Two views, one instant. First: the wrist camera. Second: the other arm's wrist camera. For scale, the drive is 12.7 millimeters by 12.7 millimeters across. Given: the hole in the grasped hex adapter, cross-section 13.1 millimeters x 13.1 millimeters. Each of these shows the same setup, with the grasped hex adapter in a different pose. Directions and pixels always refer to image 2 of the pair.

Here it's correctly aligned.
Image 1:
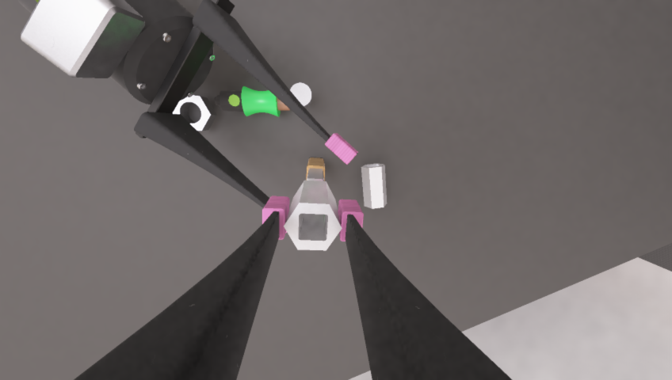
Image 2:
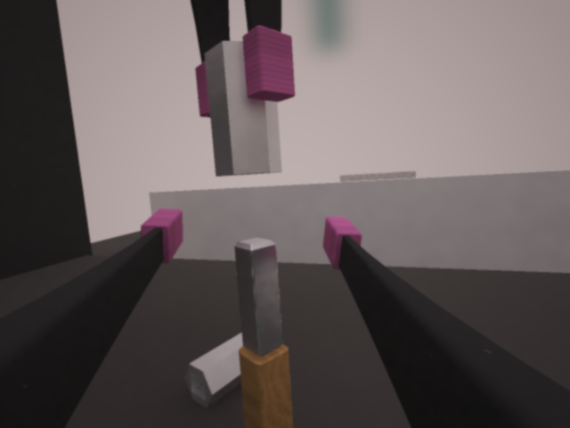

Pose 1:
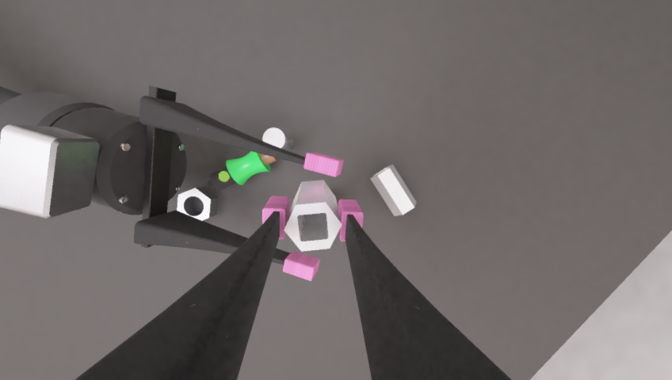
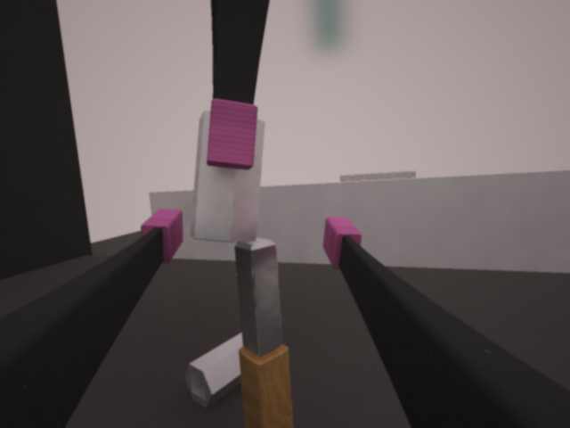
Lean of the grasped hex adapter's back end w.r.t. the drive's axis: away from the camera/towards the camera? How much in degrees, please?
6 degrees away
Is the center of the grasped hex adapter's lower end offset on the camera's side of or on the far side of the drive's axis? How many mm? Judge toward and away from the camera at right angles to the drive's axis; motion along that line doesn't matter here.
4.7 mm to the camera's side
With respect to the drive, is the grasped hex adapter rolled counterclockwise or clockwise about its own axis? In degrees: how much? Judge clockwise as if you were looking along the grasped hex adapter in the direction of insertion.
18 degrees clockwise
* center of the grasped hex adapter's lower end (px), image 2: (222, 238)
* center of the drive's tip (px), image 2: (254, 240)
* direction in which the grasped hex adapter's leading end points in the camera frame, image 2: [-0.08, 1.00, -0.01]
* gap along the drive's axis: 3.1 mm

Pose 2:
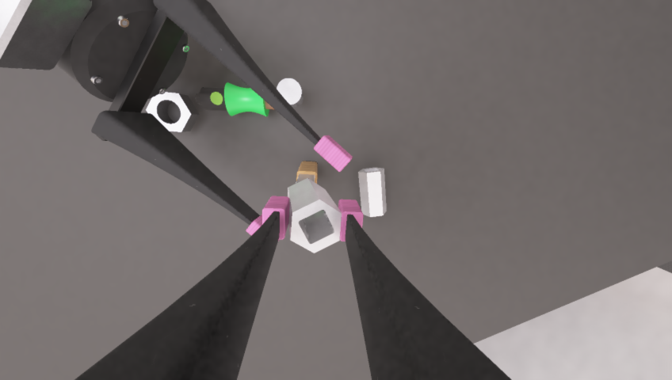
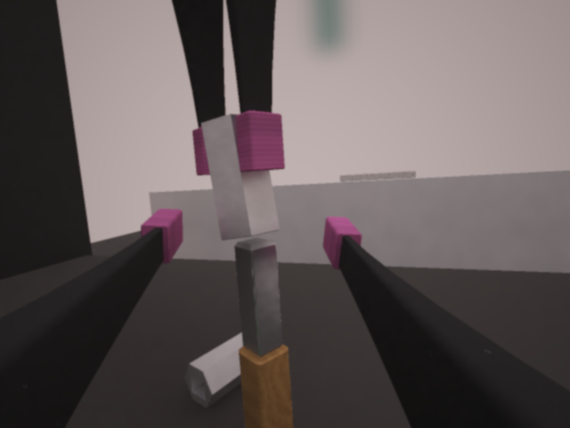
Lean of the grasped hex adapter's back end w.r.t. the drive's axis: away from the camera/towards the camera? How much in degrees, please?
7 degrees away
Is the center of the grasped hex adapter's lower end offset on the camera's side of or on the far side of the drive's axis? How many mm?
1.1 mm to the far side
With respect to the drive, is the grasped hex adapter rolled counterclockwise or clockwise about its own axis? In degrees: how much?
27 degrees counterclockwise
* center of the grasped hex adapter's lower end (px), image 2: (250, 234)
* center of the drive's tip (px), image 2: (254, 240)
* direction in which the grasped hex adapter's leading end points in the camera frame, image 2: [0.17, 0.99, 0.01]
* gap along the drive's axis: 2.6 mm

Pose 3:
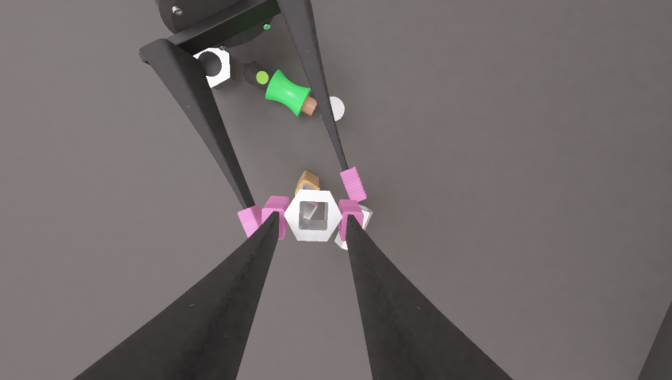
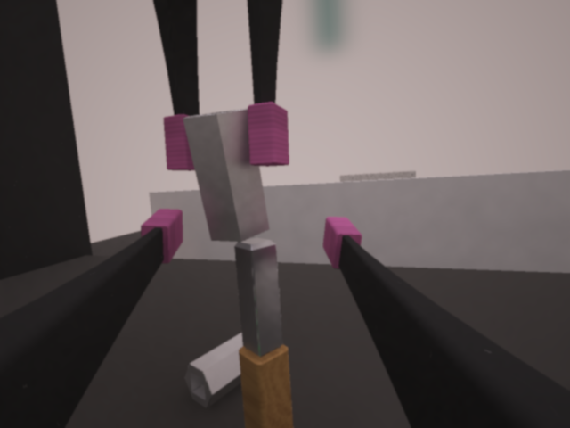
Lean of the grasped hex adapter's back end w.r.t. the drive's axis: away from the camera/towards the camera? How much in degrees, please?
13 degrees towards
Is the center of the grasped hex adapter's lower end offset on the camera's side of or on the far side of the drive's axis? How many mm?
1.5 mm to the far side
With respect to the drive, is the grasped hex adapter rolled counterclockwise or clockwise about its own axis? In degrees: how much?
28 degrees counterclockwise
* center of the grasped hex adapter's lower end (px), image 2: (239, 228)
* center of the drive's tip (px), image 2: (254, 240)
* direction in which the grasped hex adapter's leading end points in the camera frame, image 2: [0.13, 0.93, 0.34]
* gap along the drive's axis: 5.2 mm
